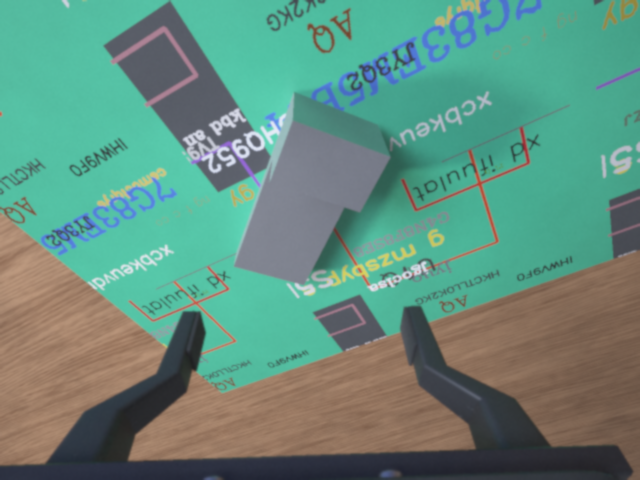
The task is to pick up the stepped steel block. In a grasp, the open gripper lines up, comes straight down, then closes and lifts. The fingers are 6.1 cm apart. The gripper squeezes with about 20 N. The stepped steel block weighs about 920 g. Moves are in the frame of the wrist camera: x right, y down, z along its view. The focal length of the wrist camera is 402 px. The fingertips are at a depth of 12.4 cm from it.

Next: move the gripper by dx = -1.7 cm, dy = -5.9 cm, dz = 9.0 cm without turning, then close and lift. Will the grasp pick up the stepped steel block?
No.

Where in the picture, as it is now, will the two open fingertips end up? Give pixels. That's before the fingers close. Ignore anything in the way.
[220, 175] and [335, 174]

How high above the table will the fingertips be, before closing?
1.9 cm

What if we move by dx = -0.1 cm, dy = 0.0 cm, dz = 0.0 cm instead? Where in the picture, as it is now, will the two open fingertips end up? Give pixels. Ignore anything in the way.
[201, 321] and [399, 317]

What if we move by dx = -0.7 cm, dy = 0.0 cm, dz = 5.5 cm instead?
[223, 296] and [361, 293]

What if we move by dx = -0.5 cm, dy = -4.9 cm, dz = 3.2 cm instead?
[215, 177] and [373, 175]

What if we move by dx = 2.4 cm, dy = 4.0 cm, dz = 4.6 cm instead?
[293, 393] and [436, 389]

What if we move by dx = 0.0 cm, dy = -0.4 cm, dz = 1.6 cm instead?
[217, 301] and [392, 297]

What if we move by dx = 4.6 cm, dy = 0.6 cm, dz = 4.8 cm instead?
[343, 313] and [484, 309]

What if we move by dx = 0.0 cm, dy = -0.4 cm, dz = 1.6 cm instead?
[217, 300] and [392, 296]

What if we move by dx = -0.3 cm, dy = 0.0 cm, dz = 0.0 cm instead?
[195, 321] and [392, 317]
